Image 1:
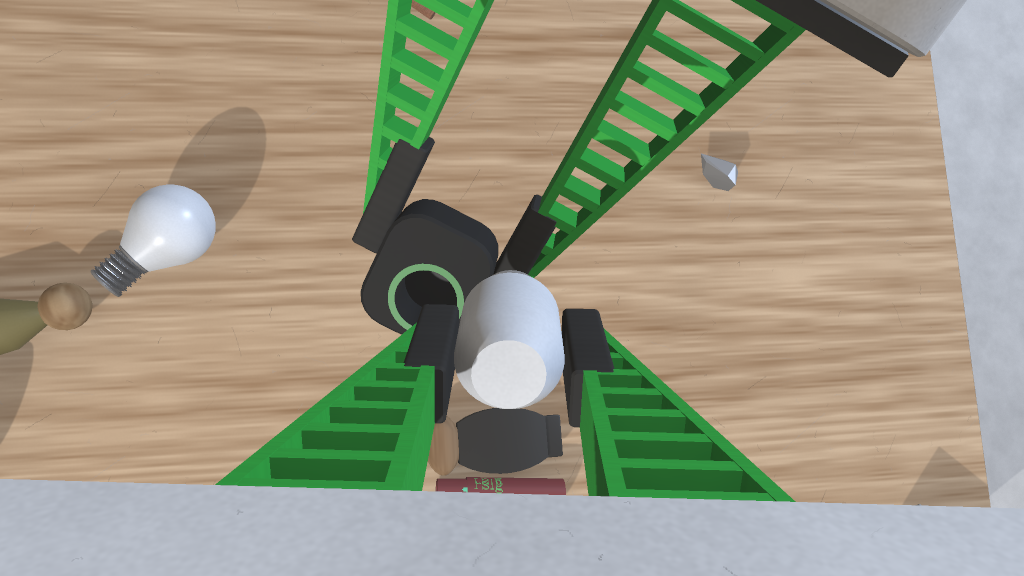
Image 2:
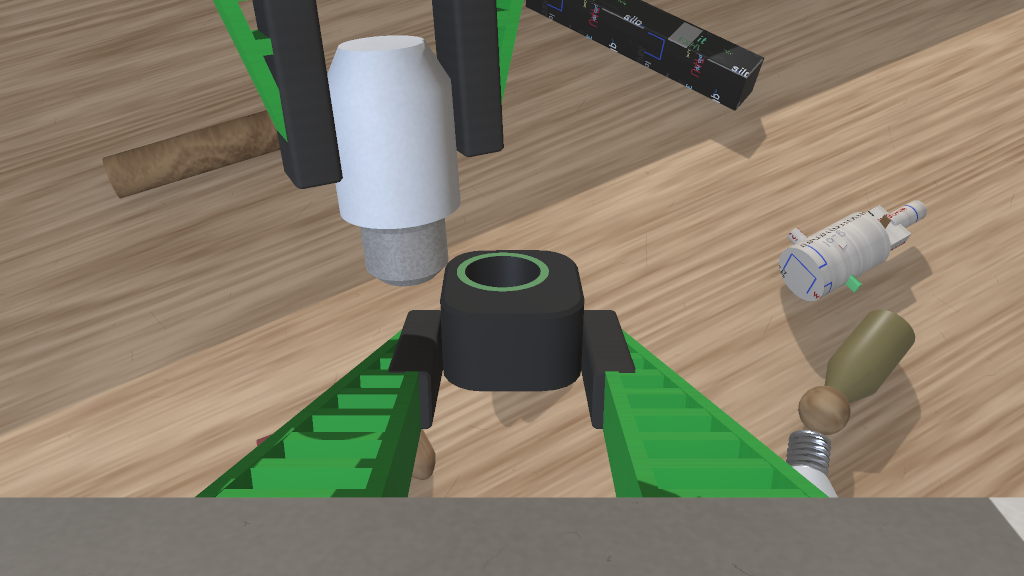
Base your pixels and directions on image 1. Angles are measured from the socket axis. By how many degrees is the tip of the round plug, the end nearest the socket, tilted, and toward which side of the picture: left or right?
3° to the left

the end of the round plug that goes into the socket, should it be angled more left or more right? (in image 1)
right

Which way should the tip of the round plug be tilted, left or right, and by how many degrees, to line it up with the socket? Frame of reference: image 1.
Right, 3 degrees

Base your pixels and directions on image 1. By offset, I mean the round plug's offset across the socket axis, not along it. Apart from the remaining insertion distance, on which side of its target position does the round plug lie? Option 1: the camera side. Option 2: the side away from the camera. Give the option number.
1

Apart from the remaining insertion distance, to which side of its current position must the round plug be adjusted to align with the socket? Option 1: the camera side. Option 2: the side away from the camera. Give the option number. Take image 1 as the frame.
2

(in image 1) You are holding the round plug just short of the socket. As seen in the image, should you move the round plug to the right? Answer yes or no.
No

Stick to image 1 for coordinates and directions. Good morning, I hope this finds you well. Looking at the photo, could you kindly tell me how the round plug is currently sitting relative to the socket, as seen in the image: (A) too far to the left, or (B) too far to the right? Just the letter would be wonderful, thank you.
B

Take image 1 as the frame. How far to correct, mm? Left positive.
19.9 mm
